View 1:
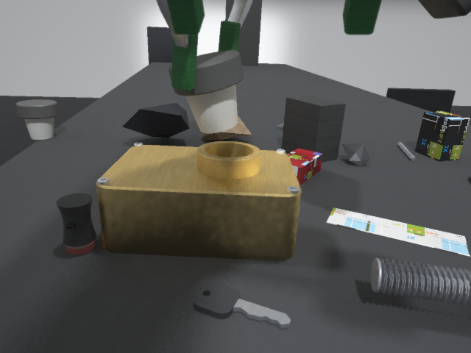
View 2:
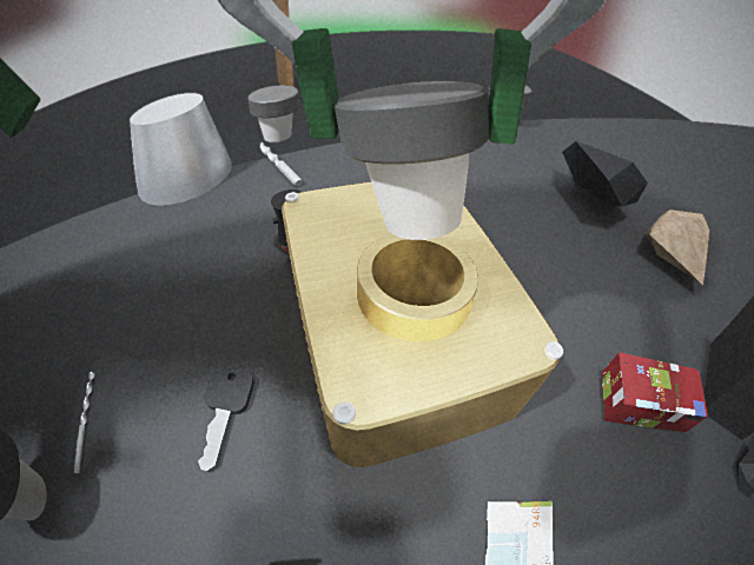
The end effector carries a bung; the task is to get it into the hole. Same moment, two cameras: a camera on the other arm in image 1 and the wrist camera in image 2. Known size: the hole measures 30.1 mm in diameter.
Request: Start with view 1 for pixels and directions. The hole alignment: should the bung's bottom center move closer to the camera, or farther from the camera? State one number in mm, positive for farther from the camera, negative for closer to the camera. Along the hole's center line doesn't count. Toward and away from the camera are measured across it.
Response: -3.0
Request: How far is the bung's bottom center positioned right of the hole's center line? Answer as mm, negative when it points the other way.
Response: -6.8
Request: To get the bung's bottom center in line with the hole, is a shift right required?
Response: Yes
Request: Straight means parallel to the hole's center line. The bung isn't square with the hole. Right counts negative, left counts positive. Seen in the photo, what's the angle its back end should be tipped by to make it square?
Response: -14°
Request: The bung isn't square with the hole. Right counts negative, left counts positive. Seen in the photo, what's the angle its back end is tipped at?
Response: 14°
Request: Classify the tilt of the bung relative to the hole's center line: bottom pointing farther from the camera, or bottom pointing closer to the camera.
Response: Farther
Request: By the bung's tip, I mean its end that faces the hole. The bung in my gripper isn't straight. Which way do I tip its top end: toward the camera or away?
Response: Away from the camera.
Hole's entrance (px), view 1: (229, 149)
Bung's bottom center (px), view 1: (218, 125)
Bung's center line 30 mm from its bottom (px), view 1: (207, 76)
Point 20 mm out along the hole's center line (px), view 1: (230, 117)
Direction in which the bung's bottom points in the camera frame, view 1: [0.20, 0.87, 0.45]
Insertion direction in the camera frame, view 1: [-0.04, 0.93, 0.37]
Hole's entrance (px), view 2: (418, 269)
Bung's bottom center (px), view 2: (423, 220)
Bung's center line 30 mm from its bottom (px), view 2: (413, 125)
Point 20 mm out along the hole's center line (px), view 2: (425, 220)
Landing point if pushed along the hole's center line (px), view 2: (418, 254)
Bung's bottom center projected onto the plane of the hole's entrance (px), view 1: (218, 147)
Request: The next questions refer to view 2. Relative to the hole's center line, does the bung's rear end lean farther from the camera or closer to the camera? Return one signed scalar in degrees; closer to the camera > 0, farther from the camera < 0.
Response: -9
